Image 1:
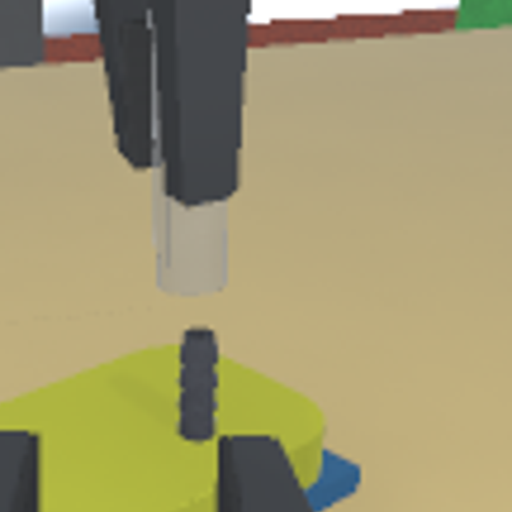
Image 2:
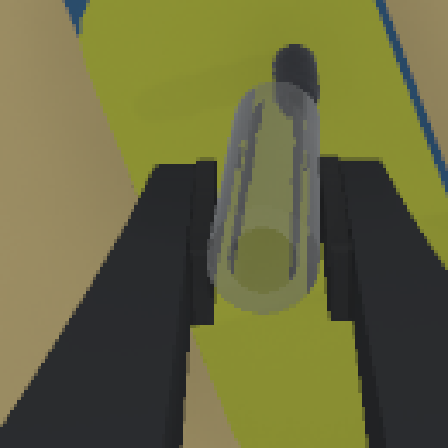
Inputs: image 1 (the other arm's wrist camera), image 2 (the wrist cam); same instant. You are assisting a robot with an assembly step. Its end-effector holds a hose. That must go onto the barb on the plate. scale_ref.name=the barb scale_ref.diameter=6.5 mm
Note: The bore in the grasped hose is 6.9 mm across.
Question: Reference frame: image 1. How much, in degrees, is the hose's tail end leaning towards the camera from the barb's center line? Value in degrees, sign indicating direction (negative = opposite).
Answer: -2
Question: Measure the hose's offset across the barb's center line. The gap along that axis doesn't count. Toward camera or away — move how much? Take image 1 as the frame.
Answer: 2.5 mm toward the camera.
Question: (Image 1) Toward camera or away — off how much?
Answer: 2.5 mm away from the camera.
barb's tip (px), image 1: (199, 334)
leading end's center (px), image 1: (191, 283)
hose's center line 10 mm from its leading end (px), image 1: (191, 221)
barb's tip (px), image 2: (298, 102)
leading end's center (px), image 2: (277, 122)
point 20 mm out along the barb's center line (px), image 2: (302, 153)
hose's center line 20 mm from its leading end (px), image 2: (271, 180)
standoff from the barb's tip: 0.0075 m
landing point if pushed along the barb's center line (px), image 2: (276, 104)
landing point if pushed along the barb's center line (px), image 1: (190, 327)
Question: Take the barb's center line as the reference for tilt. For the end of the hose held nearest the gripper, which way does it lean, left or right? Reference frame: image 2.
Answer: left
